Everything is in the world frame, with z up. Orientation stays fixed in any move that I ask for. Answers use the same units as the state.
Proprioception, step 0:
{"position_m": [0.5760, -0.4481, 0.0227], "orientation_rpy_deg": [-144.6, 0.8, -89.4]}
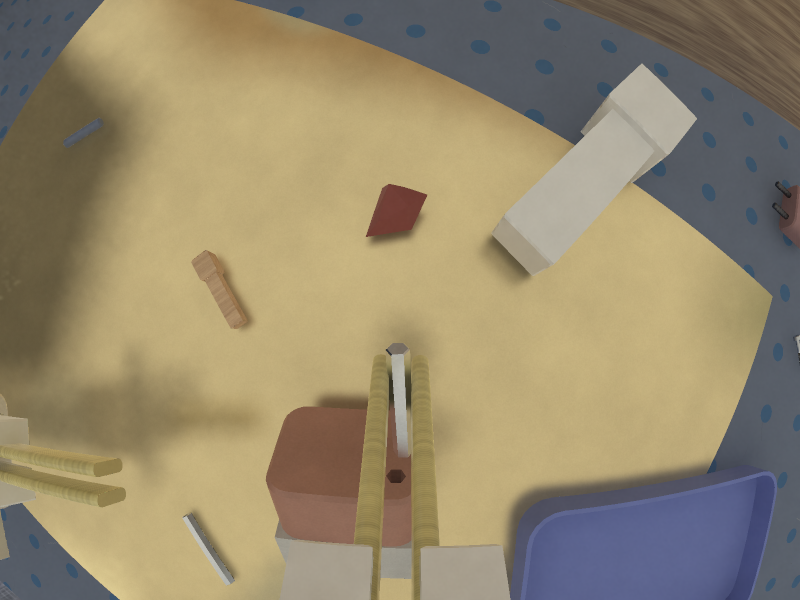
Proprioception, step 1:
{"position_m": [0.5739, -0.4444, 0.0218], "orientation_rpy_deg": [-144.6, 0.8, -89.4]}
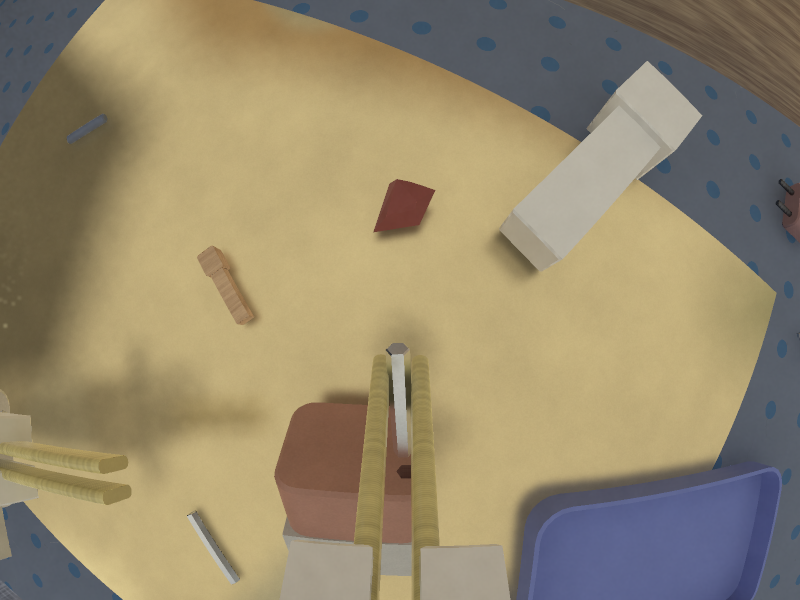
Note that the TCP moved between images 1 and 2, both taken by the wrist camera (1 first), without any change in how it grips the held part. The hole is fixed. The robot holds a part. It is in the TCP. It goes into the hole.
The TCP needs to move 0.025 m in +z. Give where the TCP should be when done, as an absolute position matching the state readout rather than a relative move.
[0.5739, -0.4444, 0.0468]
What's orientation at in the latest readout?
[-144.6, 0.8, -89.4]
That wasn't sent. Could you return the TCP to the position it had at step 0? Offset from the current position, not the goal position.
[0.0021, -0.0037, 0.0009]
